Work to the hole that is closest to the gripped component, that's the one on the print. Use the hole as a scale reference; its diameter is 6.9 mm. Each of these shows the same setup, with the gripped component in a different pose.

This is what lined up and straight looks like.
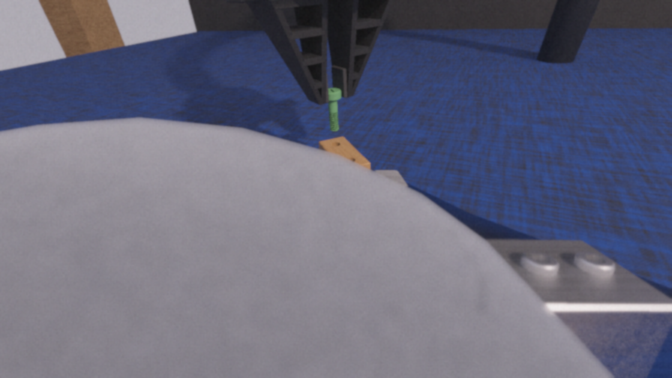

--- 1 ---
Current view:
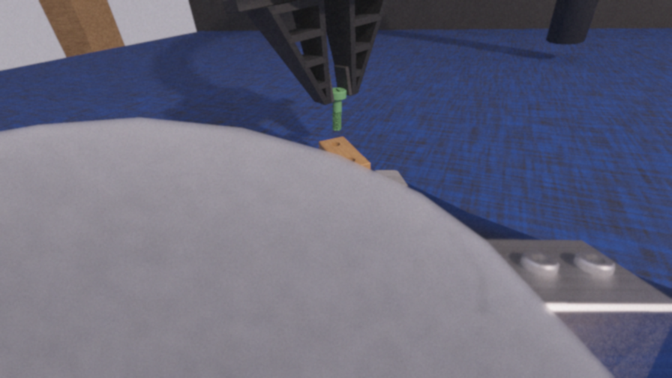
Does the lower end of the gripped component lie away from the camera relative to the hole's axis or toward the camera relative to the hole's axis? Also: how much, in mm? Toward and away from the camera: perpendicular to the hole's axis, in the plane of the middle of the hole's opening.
away, 0.8 mm
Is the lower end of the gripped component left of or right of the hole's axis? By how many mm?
right, 1.6 mm
